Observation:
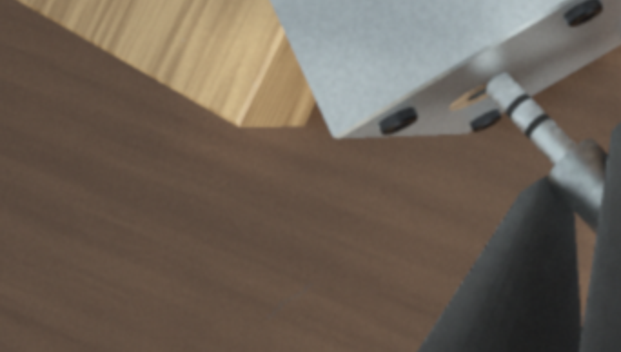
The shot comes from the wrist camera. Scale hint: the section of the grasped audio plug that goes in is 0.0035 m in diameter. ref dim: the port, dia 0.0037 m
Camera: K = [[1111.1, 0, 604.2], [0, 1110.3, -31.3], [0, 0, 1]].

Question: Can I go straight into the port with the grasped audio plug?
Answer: Not yet. Swing the grasped audio plug's back end 15° left and 12° to the far side, pivoting on its tip. Shift the grasped audio plug 2.2 mm left and 6.0 mm to the far side. Then slide it straight in.
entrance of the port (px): (480, 93)
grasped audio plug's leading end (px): (494, 80)
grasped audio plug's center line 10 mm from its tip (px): (548, 137)
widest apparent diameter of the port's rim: 30 px
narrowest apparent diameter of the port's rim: 5 px
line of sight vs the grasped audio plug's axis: 68°
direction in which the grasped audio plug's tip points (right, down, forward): [-0.67, -0.63, 0.38]
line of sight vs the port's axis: 79°
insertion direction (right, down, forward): [-0.47, -0.85, 0.23]

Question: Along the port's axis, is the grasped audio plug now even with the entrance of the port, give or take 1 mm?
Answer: yes
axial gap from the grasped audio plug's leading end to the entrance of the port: 0.6 mm
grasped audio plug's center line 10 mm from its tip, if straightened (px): (531, 154)
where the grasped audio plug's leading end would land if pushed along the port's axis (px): (492, 76)
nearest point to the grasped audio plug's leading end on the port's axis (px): (482, 97)
